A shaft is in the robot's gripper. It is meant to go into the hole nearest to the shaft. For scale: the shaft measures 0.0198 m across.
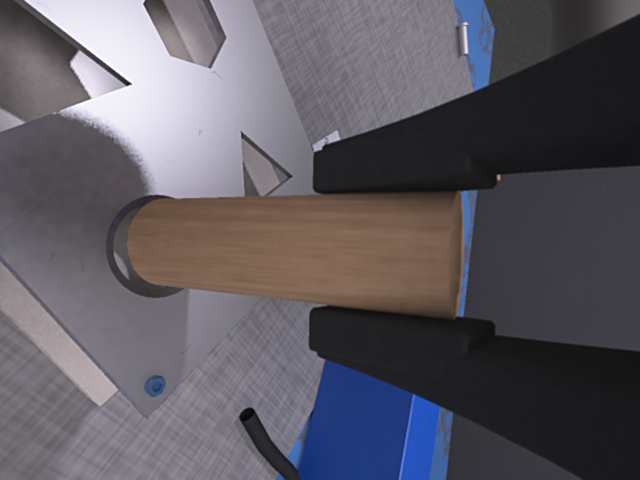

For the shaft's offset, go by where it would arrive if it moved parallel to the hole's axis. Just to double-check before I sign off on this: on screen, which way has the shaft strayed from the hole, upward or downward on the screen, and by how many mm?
Upward, 1.0 mm

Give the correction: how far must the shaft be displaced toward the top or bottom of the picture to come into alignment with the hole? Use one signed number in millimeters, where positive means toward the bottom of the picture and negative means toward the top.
+1.0 mm

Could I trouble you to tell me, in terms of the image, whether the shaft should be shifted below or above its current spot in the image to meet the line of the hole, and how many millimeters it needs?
Below, 1.0 mm

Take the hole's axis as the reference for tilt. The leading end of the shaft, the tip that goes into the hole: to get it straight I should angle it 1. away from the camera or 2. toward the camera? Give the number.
1

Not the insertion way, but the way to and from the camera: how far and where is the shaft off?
1.2 mm too close to the camera

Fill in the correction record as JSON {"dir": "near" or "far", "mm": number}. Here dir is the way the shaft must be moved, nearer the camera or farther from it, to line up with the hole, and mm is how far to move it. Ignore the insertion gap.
{"dir": "far", "mm": 1.2}
